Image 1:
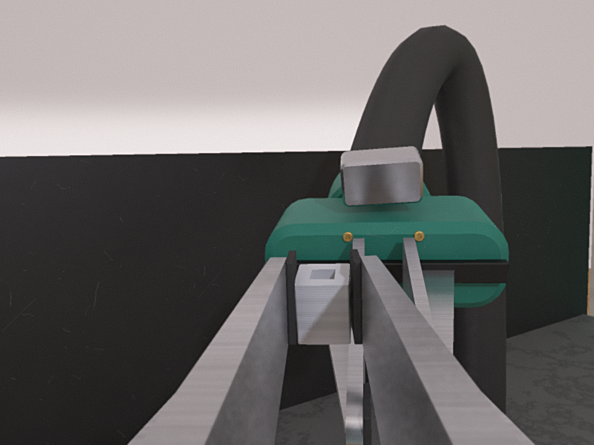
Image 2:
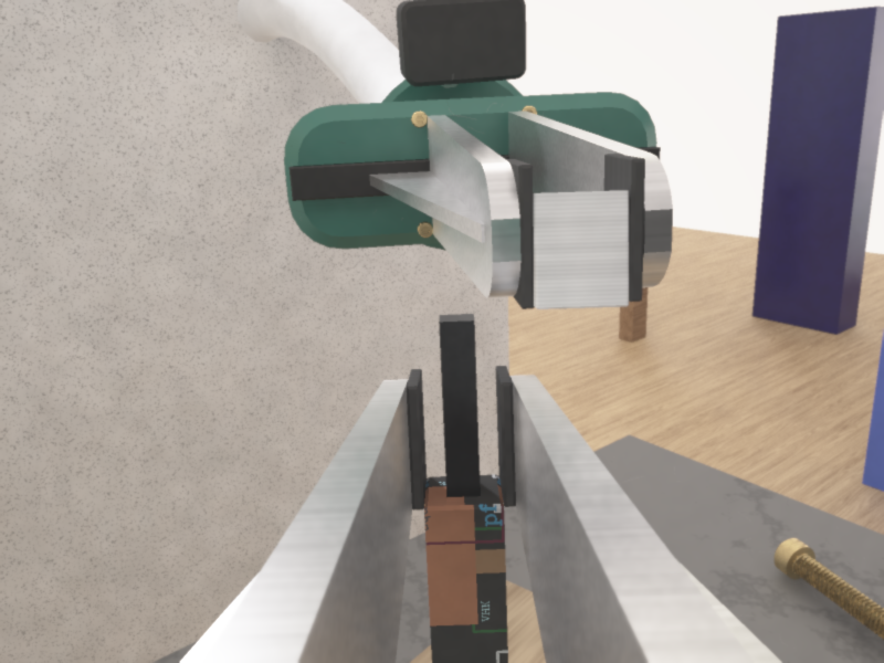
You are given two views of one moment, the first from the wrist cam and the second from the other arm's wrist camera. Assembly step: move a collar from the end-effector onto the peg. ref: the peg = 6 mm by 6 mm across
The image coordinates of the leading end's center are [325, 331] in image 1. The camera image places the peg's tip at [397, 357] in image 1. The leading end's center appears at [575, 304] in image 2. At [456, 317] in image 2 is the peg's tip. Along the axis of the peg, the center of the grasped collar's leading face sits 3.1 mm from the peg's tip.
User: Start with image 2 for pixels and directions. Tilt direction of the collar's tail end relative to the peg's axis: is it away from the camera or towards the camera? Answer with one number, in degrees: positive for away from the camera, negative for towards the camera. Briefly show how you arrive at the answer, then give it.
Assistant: Leading end at [575, 304]
10 mm back along its center line: [574, 241]
If it were straight, that would be at [574, 241]
The difference has a component of 0.9 px away from the camera
At about 0.84 px/mm, that's 0.9 / 0.84 = 1.1 mm
Its tail end leans asin(1.1 / 10) = 6° that way, so its leading end points towards the camera
Answer: 6
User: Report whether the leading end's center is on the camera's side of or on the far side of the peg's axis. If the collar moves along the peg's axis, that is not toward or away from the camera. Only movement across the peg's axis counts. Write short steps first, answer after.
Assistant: Image 2: leading end at [575, 304], peg at [456, 317]
Image 1: leading end at [325, 331], peg at [397, 357]
Let g be the gap along the axis, d the offset away from image 2's camera, and s the offset to the right in image 2
s ≈ 19.6 mm
In image 2 it looks 1.4 mm out along the axis: 0.98 g + 0.2 d - 0.02 s = 1.4
In image 1 it looks 6.0 mm out along the axis: 0.89 g - 0.45 d + 0.01 s = 6.0
Solving: g = 3.2 mm, d = -6.6 mm
Answer: camera's side
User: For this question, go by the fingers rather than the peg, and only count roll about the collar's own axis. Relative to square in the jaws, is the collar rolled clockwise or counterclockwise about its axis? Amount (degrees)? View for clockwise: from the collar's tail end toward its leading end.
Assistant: 5 deg clockwise
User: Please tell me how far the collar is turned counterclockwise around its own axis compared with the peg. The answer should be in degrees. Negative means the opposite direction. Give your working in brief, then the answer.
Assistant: Across its leading end, its midline runs from [531, 305] to [619, 303]
Matched to the peg, that would run from [531, 305] to [619, 303]
So it's rolled about 0°
Answer: 0
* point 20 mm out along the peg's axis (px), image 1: [397, 283]
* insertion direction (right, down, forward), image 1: [0.04, 0.98, 0.20]
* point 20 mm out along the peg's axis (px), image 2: [452, 200]
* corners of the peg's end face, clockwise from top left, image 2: [439, 314], [473, 313], [474, 320], [438, 322]
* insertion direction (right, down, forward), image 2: [0.04, 0.98, 0.21]
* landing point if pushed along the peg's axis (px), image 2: [575, 323]
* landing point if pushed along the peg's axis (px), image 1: [326, 341]
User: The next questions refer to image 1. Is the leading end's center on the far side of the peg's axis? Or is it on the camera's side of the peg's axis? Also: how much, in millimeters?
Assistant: 8.6 mm to the far side
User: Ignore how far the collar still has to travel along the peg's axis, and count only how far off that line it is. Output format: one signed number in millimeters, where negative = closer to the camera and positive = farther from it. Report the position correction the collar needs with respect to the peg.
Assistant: -8.6
